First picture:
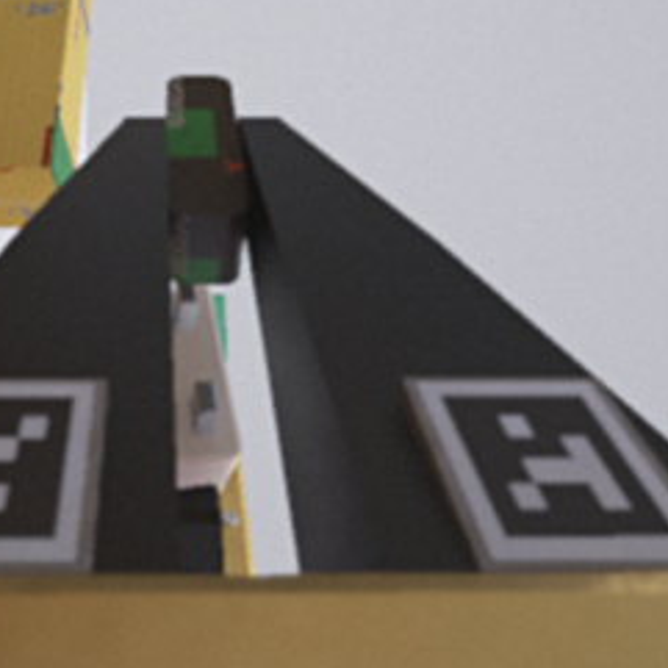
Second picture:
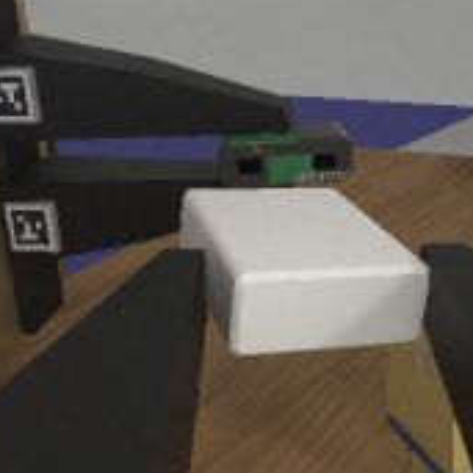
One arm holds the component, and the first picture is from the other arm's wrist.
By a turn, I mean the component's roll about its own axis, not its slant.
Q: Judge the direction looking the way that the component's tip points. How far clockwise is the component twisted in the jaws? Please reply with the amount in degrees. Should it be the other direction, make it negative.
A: +7

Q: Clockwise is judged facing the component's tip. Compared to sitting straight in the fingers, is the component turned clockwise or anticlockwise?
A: anticlockwise

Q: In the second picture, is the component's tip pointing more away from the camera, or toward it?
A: away

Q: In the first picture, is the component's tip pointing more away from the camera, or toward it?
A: toward

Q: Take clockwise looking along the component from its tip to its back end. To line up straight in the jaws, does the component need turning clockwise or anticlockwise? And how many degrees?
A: clockwise, 7°

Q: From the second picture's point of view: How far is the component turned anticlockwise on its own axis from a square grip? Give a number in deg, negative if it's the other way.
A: -7
